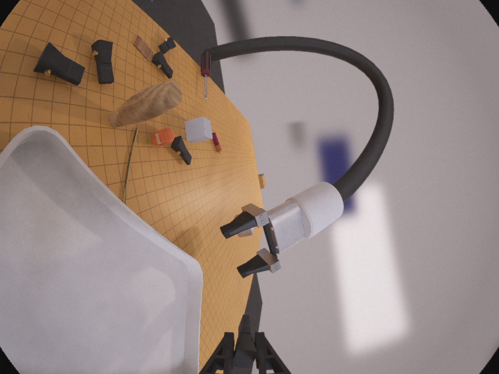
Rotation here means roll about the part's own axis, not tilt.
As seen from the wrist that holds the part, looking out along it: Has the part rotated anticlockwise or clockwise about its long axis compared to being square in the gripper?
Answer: Clockwise
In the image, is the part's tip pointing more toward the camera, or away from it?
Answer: Away
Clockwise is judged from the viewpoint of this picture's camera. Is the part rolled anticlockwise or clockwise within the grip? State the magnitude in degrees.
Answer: Clockwise, 14.9°
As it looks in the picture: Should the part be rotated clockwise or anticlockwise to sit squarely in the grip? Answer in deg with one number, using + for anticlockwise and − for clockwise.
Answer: 14.9
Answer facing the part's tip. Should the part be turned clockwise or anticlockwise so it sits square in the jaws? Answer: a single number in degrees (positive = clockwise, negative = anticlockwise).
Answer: 14.9
